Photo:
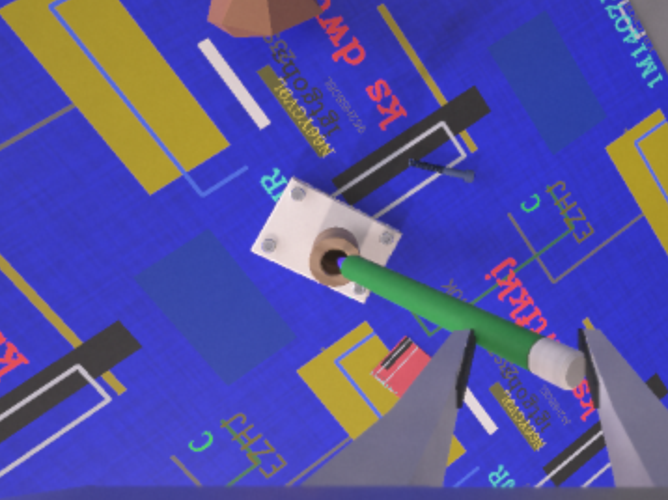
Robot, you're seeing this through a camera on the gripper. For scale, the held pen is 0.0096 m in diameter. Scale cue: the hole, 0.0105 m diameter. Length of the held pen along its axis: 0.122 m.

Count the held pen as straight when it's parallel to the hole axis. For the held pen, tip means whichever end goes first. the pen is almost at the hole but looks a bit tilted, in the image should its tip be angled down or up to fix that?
its tip should be angled down.
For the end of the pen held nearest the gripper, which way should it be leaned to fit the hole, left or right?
left
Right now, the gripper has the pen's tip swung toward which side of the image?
Left
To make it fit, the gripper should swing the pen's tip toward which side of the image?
Right
